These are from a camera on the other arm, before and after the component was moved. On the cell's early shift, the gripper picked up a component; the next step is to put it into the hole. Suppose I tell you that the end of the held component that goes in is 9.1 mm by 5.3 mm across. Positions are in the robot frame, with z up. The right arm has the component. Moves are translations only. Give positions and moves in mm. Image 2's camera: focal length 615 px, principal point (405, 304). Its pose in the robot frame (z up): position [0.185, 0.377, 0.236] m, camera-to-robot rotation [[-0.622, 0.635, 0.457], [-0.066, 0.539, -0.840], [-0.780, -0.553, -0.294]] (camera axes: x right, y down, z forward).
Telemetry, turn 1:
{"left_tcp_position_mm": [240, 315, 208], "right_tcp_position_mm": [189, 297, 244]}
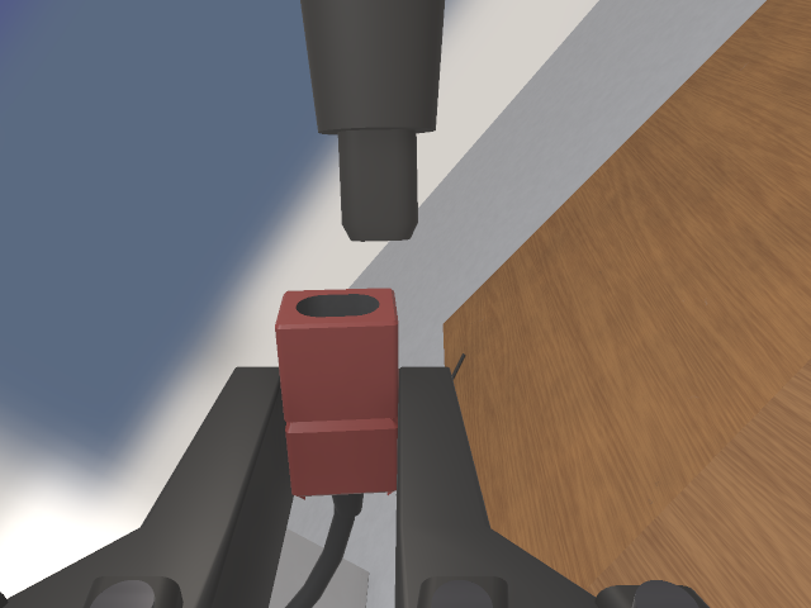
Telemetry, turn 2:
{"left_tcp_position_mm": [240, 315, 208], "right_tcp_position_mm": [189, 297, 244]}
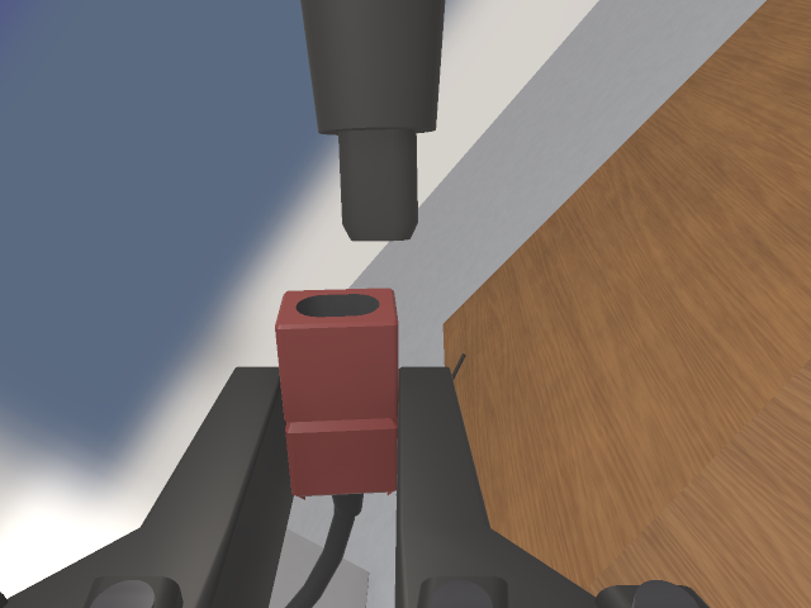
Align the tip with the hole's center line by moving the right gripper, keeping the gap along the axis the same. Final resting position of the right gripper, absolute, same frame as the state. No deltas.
[192, 298, 248]
